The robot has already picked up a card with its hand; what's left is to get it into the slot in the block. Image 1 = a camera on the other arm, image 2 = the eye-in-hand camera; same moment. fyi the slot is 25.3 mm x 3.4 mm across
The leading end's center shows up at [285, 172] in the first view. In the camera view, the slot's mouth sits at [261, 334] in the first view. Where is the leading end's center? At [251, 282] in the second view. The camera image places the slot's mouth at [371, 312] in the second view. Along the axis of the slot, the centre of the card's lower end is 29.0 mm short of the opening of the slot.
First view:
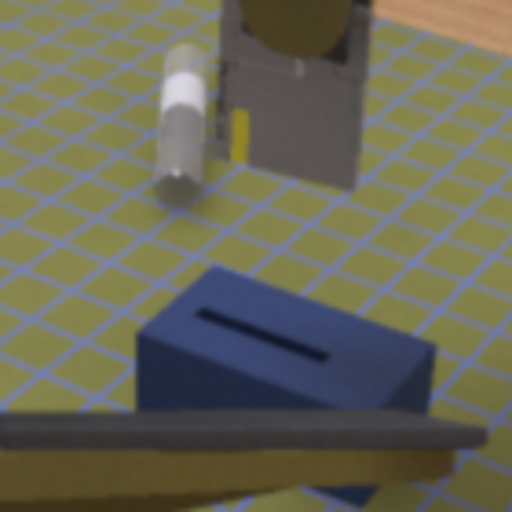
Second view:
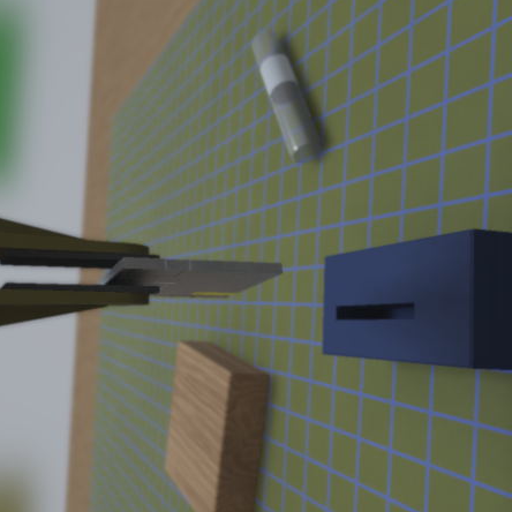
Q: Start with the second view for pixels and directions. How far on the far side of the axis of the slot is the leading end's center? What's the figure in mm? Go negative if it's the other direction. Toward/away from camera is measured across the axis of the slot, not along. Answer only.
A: 0.4

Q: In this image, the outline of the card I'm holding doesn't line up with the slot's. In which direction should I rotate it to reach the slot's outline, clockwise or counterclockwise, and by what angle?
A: Clockwise, 8.9°.

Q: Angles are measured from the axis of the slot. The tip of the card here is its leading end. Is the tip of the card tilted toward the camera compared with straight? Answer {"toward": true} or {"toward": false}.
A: {"toward": false}

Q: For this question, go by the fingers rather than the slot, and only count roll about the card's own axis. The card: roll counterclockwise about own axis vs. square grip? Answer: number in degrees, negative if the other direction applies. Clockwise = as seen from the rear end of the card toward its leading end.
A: 8.9

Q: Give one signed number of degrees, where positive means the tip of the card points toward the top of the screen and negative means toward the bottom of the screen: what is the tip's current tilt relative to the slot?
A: 2.2

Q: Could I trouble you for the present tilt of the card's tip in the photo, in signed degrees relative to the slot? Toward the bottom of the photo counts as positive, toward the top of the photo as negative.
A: -2.2°

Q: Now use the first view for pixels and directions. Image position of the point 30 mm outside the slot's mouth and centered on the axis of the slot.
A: [271, 180]

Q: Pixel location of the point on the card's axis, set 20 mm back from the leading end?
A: [293, 64]

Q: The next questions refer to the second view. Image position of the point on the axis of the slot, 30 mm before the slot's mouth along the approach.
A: [247, 304]

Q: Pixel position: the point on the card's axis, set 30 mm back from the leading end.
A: [116, 278]

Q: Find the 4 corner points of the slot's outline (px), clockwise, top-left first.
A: [336, 306], [414, 302], [414, 319], [335, 319]

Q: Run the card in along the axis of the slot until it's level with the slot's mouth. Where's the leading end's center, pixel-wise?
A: [371, 290]

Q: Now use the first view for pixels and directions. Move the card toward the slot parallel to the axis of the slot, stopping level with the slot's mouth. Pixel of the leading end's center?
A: [275, 321]

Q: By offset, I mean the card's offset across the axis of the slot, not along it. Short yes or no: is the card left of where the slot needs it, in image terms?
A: No
